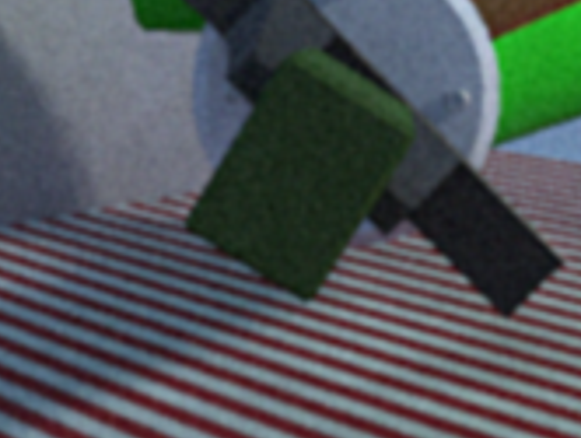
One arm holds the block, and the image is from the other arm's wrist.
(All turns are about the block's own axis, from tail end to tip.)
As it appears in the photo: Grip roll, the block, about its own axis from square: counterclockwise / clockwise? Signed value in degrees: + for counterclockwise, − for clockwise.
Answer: +12.6
